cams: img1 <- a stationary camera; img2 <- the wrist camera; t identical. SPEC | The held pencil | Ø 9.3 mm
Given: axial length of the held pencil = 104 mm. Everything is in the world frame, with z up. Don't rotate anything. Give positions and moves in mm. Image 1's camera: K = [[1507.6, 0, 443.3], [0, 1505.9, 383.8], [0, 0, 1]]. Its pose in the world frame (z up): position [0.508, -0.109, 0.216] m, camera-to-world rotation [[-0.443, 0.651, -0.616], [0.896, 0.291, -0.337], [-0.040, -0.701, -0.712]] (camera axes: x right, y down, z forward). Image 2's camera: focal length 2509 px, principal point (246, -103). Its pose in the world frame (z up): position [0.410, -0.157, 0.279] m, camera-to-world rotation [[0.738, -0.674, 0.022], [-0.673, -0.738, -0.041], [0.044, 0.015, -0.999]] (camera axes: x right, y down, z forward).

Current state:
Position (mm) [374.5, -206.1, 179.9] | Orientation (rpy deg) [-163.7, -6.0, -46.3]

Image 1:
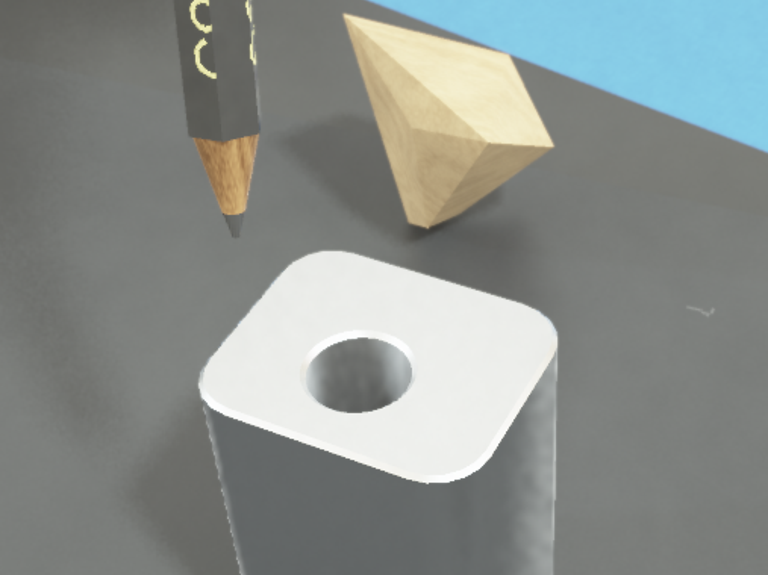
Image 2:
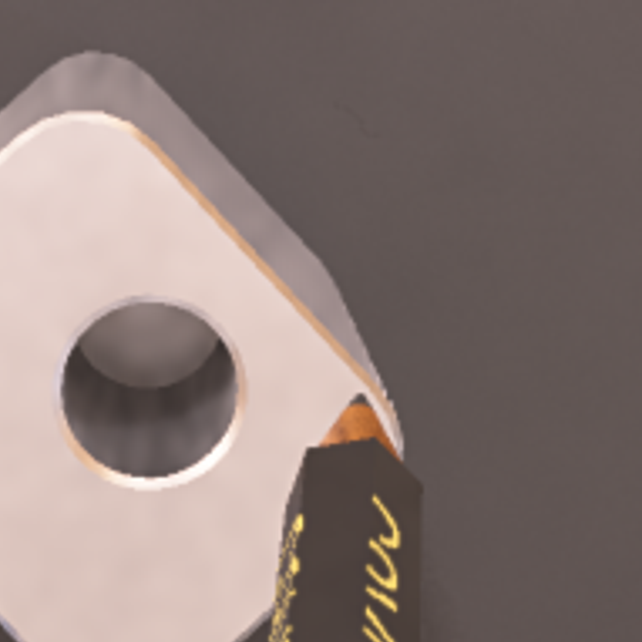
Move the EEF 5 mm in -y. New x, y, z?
[374.5, -211.1, 179.9]
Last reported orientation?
[-163.7, -6.0, -46.3]
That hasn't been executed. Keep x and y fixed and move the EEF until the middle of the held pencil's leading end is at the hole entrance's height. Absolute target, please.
[374.5, -206.1, 145.1]
